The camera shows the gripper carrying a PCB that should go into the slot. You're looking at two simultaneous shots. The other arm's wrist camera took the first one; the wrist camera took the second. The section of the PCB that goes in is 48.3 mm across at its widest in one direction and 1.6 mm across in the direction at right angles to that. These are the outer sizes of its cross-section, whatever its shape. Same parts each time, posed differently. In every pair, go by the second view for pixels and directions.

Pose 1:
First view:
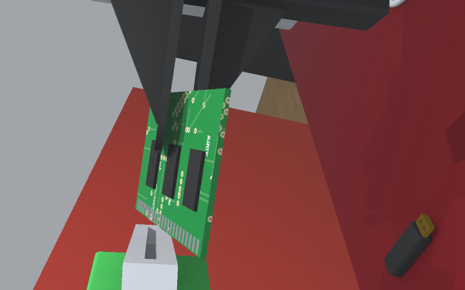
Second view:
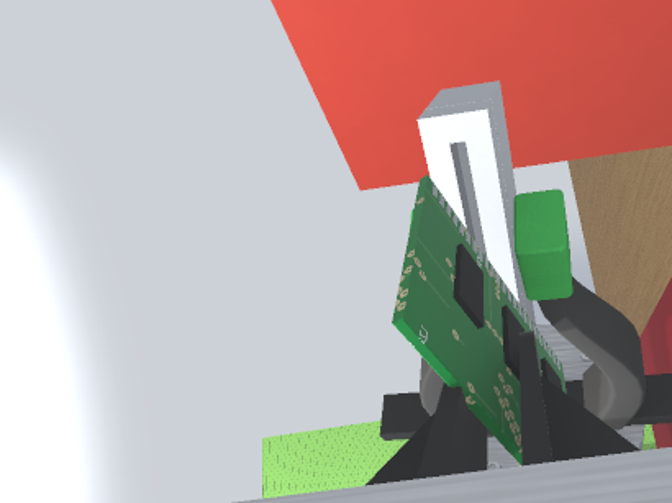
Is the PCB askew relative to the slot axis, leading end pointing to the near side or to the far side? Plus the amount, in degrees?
3 degrees to the near side
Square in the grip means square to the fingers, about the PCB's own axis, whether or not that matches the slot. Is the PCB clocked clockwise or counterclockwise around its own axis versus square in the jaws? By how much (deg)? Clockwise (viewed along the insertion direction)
21 degrees counterclockwise
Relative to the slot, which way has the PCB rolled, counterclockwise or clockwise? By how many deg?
21 degrees counterclockwise

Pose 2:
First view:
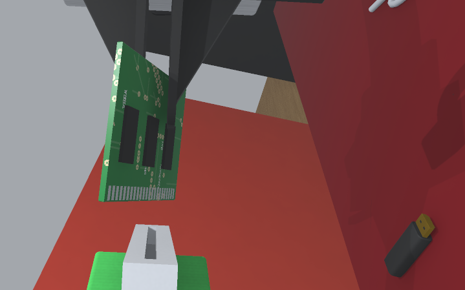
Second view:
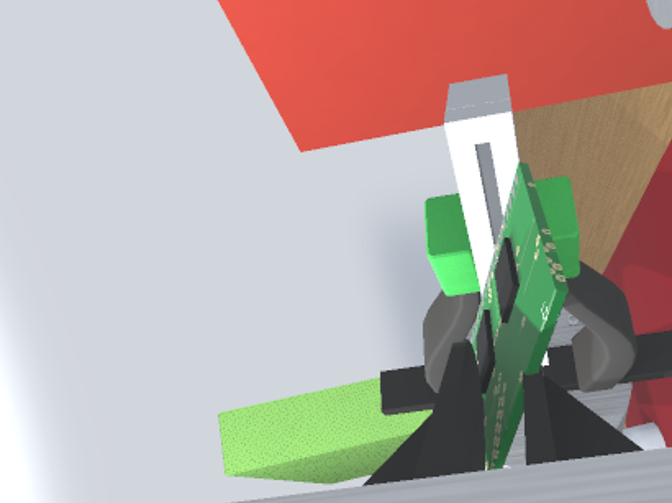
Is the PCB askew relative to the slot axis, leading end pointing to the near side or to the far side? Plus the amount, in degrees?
2 degrees to the far side
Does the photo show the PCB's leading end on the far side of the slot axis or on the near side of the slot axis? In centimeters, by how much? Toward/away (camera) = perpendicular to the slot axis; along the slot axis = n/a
0.15 cm to the near side
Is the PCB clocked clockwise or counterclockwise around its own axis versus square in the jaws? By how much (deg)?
23 degrees clockwise
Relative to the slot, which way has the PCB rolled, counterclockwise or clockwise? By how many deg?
24 degrees clockwise

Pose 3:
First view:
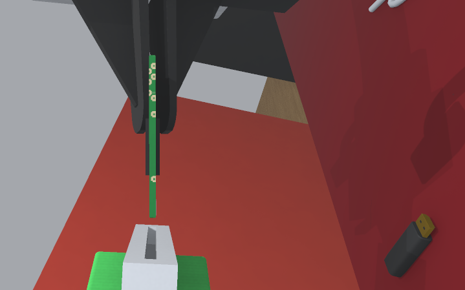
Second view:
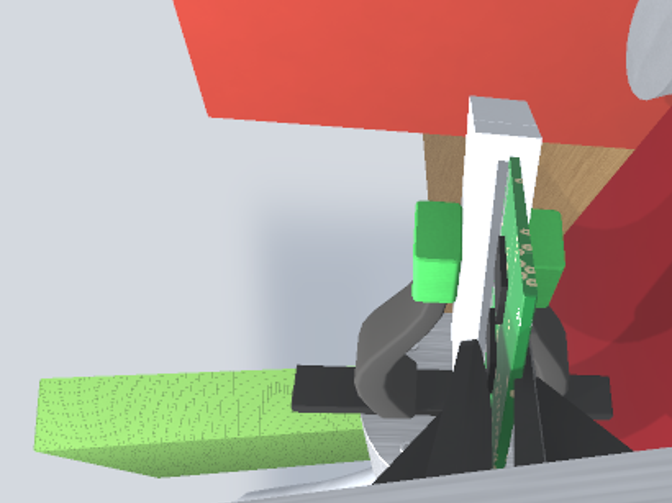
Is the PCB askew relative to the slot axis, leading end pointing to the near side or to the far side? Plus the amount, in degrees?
1 degree to the near side
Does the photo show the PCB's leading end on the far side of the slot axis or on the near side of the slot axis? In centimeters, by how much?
0.50 cm to the near side
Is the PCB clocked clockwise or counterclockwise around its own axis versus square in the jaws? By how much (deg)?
16 degrees clockwise
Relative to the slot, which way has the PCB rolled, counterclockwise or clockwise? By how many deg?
0 degrees

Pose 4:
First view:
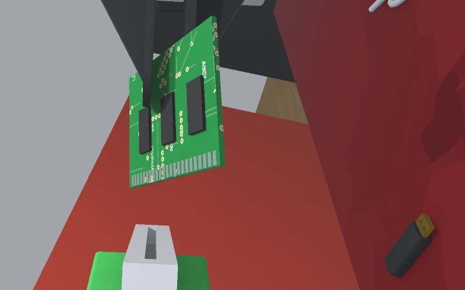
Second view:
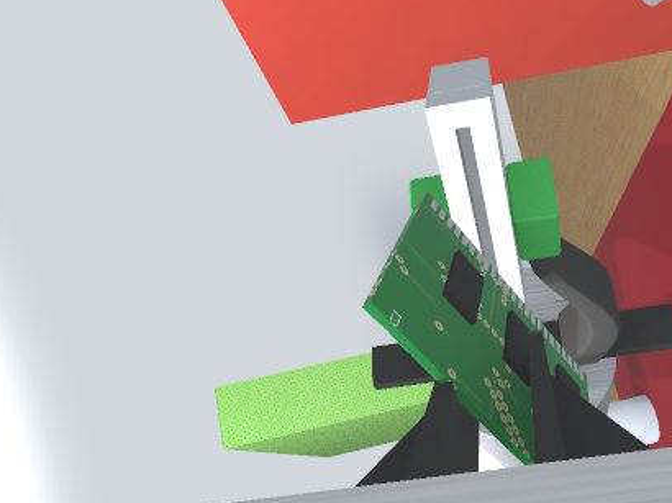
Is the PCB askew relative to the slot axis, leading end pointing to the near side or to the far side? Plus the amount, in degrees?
9 degrees to the far side
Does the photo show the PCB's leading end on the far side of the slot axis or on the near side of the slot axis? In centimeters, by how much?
0.04 cm to the far side
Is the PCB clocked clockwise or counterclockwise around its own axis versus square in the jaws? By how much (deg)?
29 degrees counterclockwise
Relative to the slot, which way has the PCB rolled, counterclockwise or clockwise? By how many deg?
30 degrees counterclockwise

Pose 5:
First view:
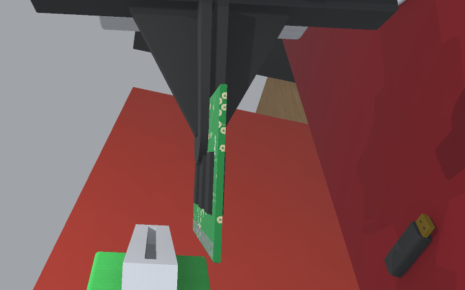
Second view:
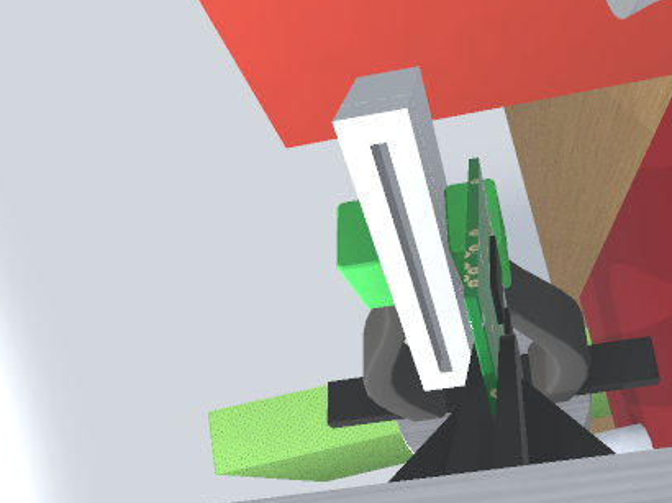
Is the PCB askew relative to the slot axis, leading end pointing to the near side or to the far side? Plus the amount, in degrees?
0 degrees
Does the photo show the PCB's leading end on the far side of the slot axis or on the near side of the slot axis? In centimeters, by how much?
0.04 cm to the far side
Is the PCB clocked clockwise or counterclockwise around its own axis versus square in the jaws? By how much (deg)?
0 degrees
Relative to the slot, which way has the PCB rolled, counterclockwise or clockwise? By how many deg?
0 degrees

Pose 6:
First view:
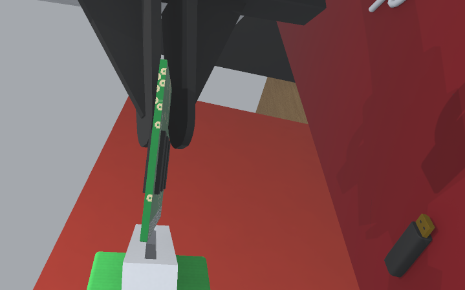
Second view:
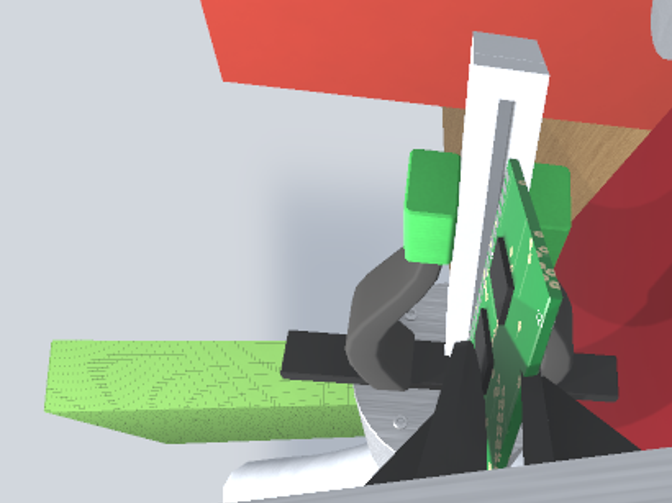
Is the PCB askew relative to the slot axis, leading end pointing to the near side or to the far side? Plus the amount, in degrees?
0 degrees
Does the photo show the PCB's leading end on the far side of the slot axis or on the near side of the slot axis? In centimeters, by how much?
0.68 cm to the far side
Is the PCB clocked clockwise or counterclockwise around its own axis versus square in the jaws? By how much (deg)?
21 degrees clockwise
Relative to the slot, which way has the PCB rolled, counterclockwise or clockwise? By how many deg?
4 degrees clockwise
